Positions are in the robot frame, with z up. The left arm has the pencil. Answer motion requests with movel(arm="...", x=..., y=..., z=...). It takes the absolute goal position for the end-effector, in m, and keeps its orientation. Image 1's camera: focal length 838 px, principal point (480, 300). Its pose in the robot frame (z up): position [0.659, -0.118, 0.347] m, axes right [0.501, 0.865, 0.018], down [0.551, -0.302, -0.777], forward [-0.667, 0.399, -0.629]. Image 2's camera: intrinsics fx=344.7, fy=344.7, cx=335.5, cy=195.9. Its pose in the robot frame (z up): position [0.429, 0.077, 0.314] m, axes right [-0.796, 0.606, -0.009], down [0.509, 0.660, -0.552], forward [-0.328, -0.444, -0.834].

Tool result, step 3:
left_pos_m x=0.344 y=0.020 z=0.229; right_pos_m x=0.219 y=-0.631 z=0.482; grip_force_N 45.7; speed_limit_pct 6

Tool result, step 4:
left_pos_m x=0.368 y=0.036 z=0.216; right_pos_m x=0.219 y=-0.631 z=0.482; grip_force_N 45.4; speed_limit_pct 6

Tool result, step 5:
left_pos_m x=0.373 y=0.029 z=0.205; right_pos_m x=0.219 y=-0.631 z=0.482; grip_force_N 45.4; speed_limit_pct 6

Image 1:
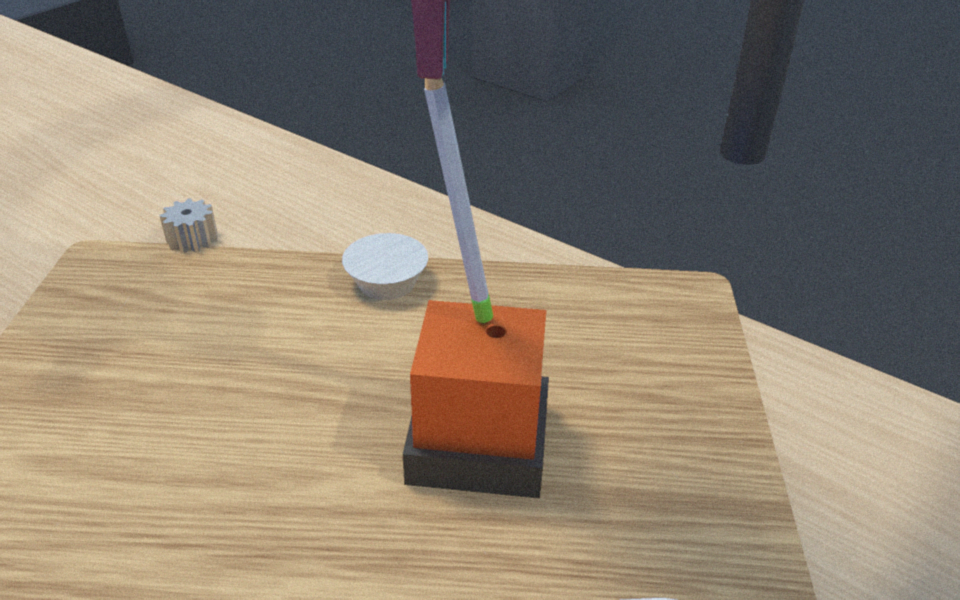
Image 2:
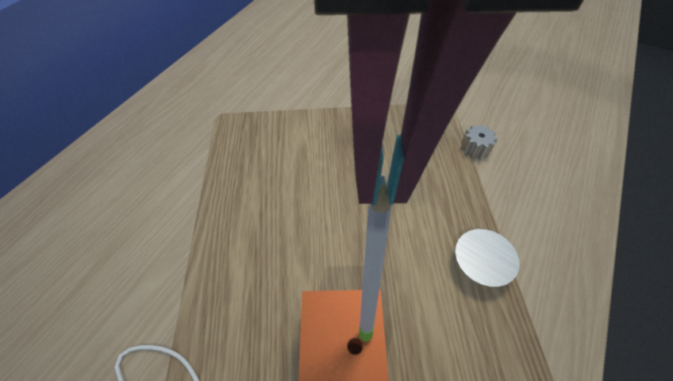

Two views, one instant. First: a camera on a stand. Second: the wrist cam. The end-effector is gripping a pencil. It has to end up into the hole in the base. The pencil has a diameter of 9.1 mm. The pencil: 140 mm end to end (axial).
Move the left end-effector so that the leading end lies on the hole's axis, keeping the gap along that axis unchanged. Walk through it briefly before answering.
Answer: Now at x=0.373 y=0.029 z=0.205
Move by x=0.010 y=0.001 z=0.000
x: 0.373 + 0.010 = 0.383
y: 0.029 + 0.001 = 0.030
z: 0.205 + 0.000 = 0.205
So: movel(arm="left", x=0.383, y=0.030, z=0.205)
